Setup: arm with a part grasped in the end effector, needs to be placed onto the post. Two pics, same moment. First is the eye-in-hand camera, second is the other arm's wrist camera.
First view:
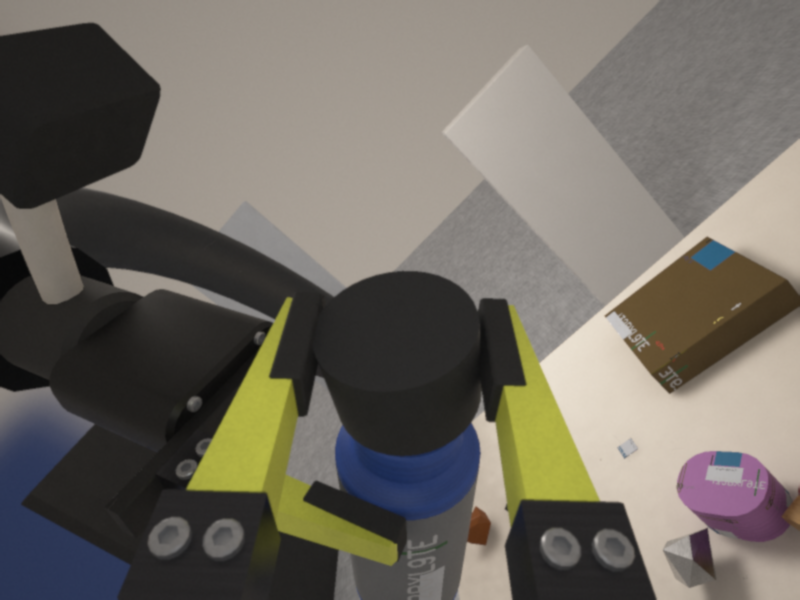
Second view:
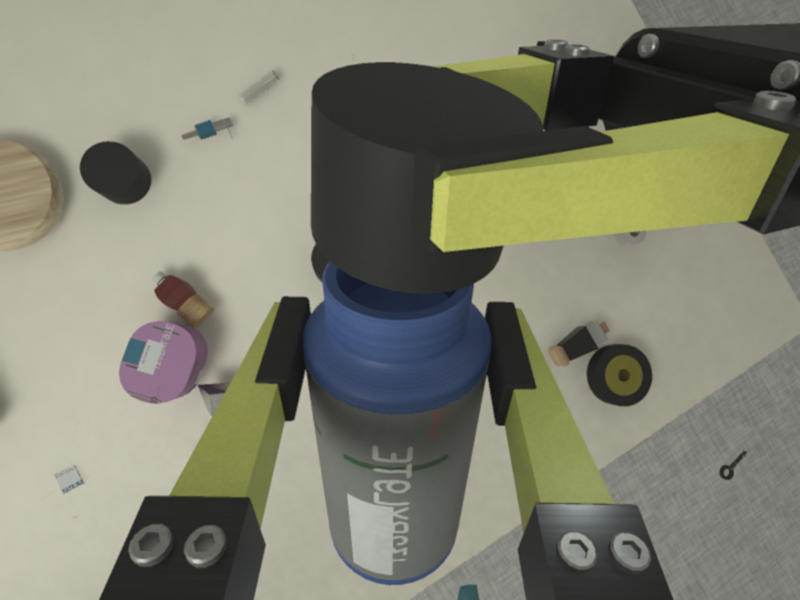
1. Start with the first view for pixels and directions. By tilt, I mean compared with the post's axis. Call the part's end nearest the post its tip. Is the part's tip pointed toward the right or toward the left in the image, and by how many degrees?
Toward the right, 7.2°
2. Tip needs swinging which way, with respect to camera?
Toward the camera.
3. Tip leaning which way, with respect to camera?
Away from the camera.
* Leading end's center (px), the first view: [408, 391]
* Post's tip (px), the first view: [407, 409]
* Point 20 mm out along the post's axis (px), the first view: [407, 360]
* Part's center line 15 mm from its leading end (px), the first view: [400, 354]
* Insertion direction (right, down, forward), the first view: [0.00, 0.77, 0.64]
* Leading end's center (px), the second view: [407, 230]
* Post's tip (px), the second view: [398, 273]
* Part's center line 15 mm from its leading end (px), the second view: [419, 163]
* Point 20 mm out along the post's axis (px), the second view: [400, 187]
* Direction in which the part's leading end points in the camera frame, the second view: [-0.14, 0.71, 0.69]
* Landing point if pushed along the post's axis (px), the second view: [406, 271]
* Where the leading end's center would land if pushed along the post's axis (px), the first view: [408, 415]
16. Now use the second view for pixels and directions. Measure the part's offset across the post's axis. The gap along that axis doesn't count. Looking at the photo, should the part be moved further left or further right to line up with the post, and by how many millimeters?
Further left, 1.7 mm
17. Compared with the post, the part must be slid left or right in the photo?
Left
